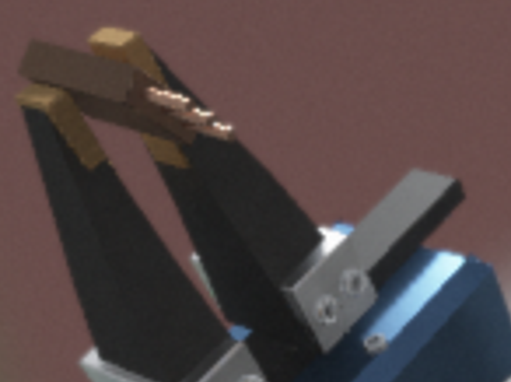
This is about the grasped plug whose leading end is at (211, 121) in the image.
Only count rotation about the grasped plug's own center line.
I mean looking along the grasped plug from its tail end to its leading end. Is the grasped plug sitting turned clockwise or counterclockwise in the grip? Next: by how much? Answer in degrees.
Clockwise, 28.6°
